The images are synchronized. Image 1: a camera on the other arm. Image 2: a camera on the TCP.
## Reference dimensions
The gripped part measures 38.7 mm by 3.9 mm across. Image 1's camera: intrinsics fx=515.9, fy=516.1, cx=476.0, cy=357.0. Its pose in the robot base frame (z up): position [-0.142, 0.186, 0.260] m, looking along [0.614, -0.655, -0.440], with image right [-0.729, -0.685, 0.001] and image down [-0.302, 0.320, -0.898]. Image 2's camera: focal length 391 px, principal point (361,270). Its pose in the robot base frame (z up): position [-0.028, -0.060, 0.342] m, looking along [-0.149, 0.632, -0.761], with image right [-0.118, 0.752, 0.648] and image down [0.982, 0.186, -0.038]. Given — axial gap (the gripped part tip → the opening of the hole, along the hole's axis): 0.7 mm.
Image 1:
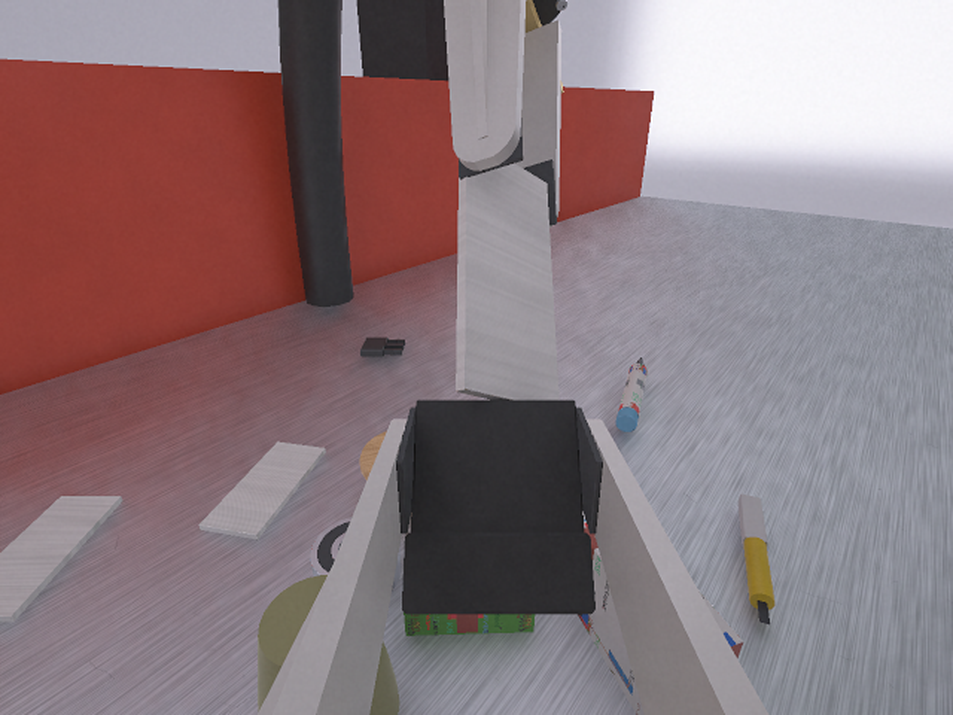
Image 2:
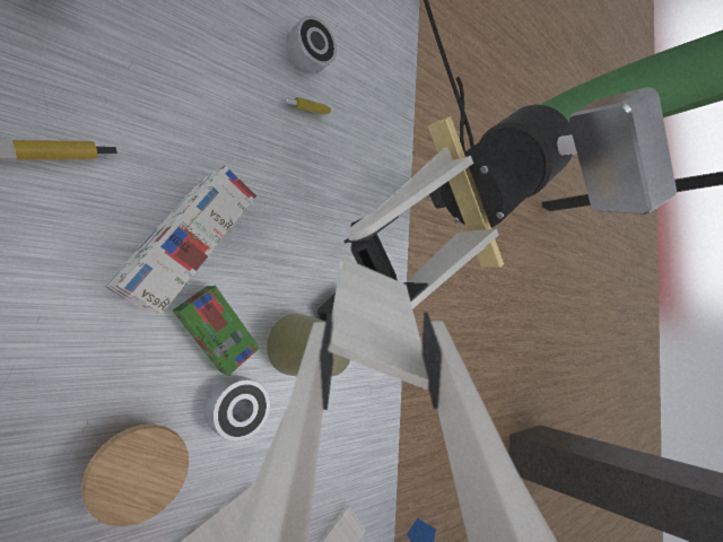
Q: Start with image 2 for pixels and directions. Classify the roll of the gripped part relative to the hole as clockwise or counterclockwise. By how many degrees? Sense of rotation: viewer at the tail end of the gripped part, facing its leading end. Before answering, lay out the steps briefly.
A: Across its leading end, its midline runs from (341,260) to (404,287)
Matched to the hole, that would run from (358,244) to (387,302)
So it's rolled about 40° counterclockwise
Answer: 40° counterclockwise
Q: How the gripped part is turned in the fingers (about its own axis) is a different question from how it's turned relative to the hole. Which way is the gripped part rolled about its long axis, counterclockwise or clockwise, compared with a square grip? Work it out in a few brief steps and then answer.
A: Across its leading end, its midline runs from (341,260) to (404,287)
Square in the fingers, that would run from (338,274) to (408,273)
So it's rolled about 25° clockwise
Answer: clockwise
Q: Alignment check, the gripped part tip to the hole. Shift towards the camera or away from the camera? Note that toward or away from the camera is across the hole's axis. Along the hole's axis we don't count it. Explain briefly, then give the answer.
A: Image 2: leading end at (373,274), hole at (376,280)
Image 1: leading end at (511,402), hole at (495,404)
Let g be the gap along the axis, d the offset away from image 2's camera, and s the offset to the right in image 2
s ≈ -1.6 mm
In image 2 it looks -3.9 mm out along the axis: 0.39 g + 0.92 d + 0.01 s = -3.9
In image 1 it looks 0.7 mm out along the axis: 0.97 g - 0.08 d + 0.24 s = 0.7
Solving: g = 0.7 mm, d = -4.5 mm
Answer: away
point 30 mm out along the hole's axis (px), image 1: (493,312)
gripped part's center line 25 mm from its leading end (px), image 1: (509,324)
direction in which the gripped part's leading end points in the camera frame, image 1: [0.00, 0.94, -0.34]
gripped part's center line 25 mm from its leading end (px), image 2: (374,292)
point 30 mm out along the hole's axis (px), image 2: (378,304)
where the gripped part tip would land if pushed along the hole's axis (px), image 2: (373,273)
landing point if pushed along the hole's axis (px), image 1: (511,404)
